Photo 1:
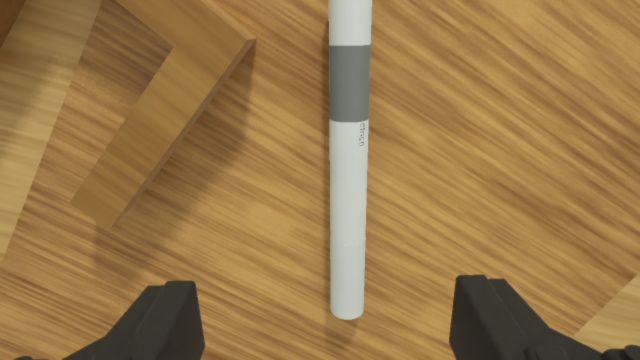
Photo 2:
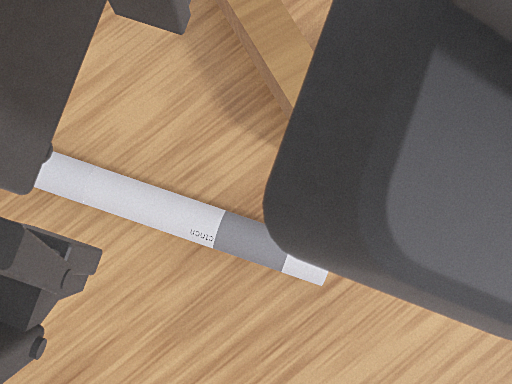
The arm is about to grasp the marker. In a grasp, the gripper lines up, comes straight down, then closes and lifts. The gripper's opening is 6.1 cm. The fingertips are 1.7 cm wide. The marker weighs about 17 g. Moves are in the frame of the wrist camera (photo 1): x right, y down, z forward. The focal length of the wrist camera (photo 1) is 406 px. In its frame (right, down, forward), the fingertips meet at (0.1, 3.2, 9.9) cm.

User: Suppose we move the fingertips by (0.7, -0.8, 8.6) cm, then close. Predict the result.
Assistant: It's held firmly, and lifts cleanly.

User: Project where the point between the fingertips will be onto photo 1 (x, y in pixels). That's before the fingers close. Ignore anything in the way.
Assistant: (339, 233)

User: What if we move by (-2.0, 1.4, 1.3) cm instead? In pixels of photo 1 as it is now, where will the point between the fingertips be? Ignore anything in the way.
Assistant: (251, 346)

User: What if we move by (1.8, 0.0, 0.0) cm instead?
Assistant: (400, 312)

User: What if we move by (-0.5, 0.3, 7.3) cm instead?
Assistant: (312, 262)
